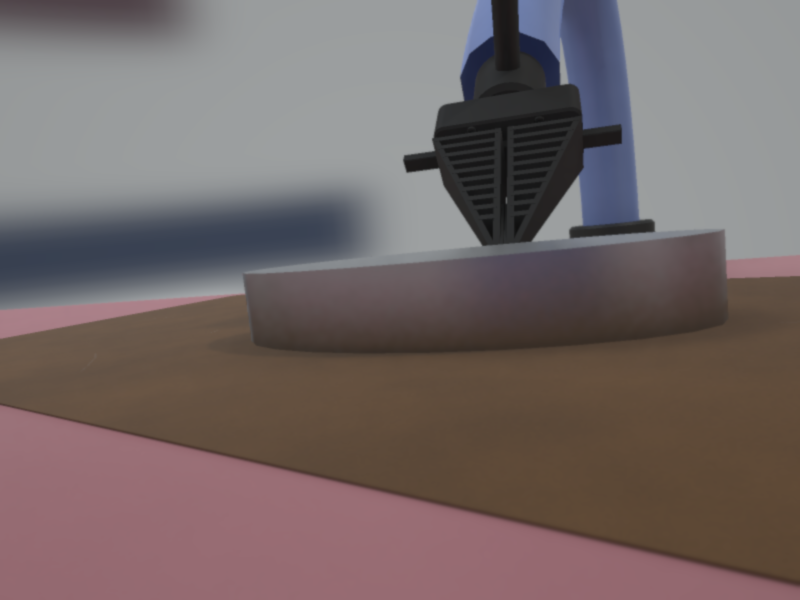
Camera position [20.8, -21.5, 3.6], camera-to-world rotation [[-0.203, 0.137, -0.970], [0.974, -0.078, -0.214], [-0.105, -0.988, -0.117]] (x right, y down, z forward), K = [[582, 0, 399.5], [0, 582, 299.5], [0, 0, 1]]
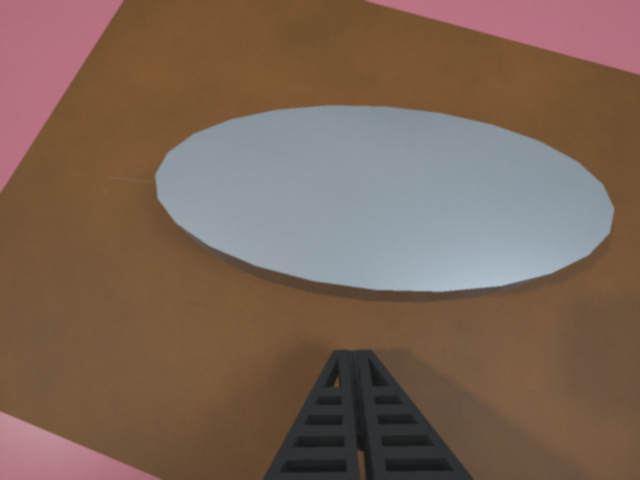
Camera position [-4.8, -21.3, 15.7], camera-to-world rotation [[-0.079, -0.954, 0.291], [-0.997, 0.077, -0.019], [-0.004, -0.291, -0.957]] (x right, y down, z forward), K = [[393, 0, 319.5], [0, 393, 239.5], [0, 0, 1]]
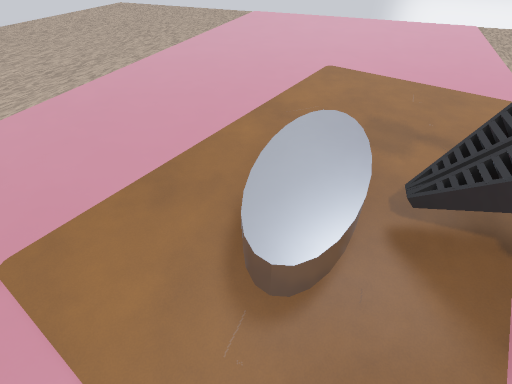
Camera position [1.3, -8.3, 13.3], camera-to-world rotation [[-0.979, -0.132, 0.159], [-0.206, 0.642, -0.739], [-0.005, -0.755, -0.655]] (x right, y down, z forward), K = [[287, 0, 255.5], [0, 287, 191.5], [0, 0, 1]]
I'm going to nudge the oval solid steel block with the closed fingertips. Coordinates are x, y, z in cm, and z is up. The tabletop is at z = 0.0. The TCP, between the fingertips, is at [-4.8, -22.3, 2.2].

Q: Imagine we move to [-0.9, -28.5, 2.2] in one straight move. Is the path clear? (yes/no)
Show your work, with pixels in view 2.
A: Path of the gripper's tip: [351, 357] to [513, 231]
Height above the table: 2.2 cm to 2.2 cm
After 3.3 cm, a finger hits the oval solid steel block at [440, 291].
Answer: no
